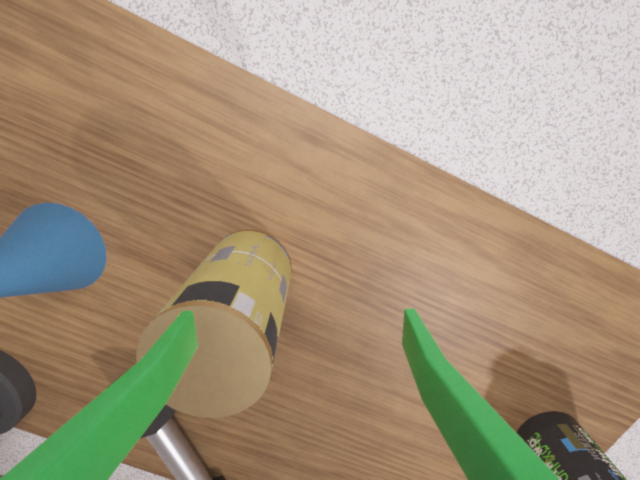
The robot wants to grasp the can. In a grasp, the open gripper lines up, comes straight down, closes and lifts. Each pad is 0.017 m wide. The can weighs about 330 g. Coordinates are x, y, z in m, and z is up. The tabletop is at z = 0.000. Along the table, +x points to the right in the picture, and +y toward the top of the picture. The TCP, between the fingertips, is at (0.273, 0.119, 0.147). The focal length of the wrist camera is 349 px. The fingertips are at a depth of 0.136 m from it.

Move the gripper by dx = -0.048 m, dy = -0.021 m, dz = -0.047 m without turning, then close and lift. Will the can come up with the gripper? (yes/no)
yes

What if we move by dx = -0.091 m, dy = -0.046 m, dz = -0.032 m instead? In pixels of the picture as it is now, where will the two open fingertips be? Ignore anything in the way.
(52, 370) and (206, 369)

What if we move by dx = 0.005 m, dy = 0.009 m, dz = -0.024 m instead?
(222, 281) and (402, 279)

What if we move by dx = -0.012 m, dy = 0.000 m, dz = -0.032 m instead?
(193, 291) and (363, 290)

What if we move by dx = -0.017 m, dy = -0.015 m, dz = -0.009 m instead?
(166, 348) and (355, 347)

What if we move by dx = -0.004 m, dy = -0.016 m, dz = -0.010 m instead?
(198, 348) and (386, 346)

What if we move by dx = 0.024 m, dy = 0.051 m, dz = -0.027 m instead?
(262, 187) and (456, 185)

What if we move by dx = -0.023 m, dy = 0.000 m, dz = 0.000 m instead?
(137, 329) and (344, 327)
